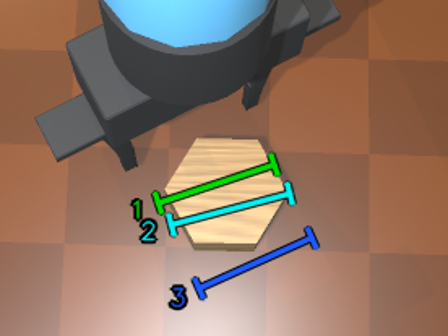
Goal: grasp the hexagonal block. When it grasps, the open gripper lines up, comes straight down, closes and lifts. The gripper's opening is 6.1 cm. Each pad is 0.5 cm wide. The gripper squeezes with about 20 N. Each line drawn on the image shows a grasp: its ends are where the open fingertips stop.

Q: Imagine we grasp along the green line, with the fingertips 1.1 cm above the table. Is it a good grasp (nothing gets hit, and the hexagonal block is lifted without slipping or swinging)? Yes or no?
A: Yes
